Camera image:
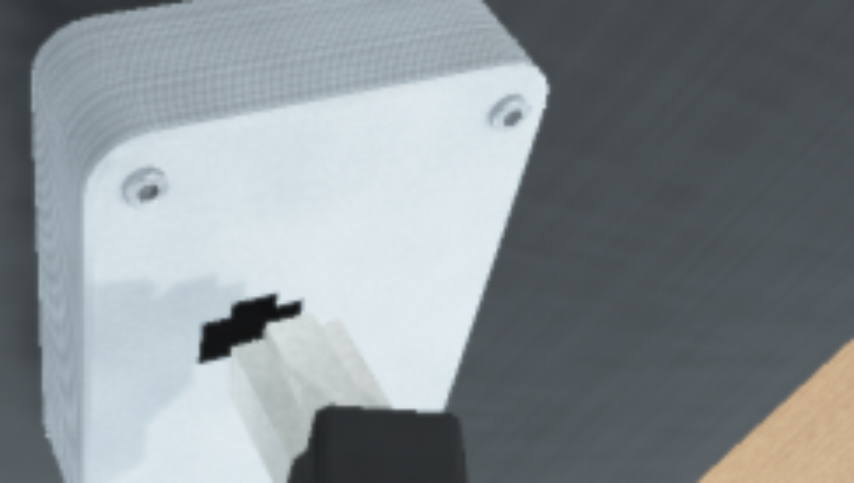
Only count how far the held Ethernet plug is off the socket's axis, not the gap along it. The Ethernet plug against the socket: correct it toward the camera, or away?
away
